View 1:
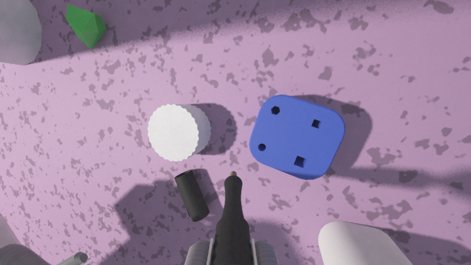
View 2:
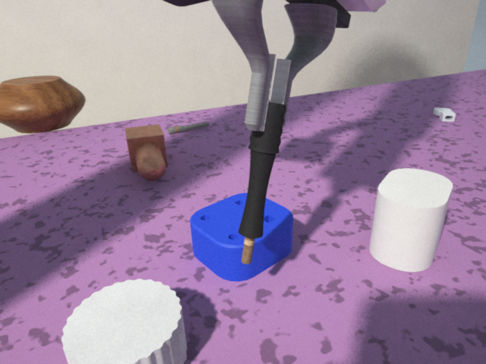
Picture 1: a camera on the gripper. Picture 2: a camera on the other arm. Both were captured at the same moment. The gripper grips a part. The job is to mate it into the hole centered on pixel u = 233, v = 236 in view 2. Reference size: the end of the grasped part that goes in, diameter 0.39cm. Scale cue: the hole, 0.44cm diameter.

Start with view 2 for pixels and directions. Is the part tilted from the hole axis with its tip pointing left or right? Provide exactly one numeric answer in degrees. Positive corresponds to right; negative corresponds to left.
-10
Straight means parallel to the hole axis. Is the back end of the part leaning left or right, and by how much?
Right, 10°
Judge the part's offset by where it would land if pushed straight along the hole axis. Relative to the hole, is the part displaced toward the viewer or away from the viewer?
Toward the viewer
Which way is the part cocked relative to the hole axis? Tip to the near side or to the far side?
Near side
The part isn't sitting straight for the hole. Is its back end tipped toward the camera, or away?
Away
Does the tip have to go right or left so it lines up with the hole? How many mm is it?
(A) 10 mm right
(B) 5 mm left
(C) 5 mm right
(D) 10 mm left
B
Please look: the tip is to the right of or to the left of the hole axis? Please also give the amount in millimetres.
Right, 5 mm
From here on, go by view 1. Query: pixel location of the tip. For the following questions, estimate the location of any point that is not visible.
(233, 174)
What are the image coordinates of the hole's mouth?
(262, 147)
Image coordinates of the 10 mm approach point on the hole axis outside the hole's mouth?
(259, 151)
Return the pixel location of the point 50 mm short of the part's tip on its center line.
(232, 245)
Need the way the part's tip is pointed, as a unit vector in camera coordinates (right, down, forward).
[0.00, -0.19, 0.98]
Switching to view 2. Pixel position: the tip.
(246, 261)
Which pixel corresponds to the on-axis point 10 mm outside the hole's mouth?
(232, 217)
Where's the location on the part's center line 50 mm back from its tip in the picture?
(266, 132)
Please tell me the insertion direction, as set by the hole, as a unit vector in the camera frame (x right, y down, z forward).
[0.02, 0.91, 0.42]
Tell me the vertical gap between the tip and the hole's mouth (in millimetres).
3 mm
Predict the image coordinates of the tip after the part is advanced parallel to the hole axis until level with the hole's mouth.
(246, 268)
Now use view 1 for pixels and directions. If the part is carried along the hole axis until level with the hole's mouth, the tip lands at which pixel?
(234, 172)
